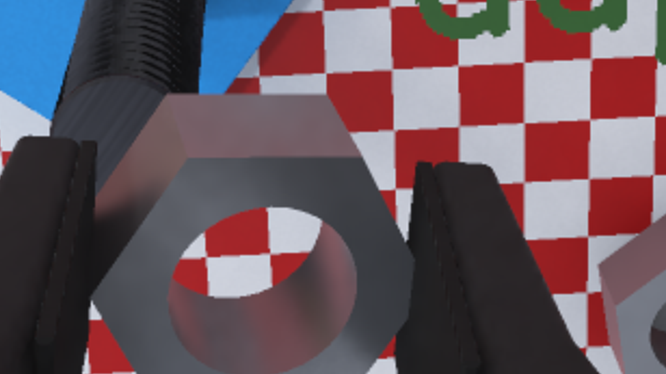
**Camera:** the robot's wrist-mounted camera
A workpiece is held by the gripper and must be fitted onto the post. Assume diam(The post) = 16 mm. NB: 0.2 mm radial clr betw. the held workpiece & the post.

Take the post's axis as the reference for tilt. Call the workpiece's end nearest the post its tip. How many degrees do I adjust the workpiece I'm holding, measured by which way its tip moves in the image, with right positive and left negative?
10°

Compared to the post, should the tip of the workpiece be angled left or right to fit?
Right.

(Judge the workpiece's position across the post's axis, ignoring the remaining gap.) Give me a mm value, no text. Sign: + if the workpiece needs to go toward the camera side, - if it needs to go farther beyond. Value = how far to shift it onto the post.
-3.6

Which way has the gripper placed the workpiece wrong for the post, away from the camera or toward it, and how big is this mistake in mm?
Toward the camera, 3.6 mm.

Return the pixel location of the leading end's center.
(236, 219)

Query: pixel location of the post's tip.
(121, 143)

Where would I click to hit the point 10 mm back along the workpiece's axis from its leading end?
(255, 272)

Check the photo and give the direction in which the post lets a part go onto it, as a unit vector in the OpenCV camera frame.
[-0.02, -0.33, 0.94]

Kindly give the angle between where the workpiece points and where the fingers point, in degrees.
10°

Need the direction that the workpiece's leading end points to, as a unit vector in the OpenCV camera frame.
[-0.20, -0.33, 0.92]

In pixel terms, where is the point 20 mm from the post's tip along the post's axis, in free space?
(104, 232)

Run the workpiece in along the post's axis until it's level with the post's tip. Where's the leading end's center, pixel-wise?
(238, 124)

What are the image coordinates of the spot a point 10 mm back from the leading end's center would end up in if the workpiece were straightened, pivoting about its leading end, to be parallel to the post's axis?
(235, 273)

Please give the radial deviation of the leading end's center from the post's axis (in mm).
12.7 mm
